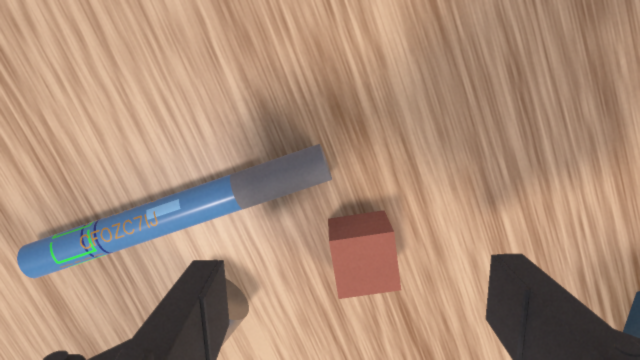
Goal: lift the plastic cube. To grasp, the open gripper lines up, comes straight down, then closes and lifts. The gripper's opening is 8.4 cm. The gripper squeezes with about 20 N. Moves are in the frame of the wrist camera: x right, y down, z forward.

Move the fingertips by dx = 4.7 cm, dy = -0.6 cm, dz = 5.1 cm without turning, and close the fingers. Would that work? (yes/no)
no
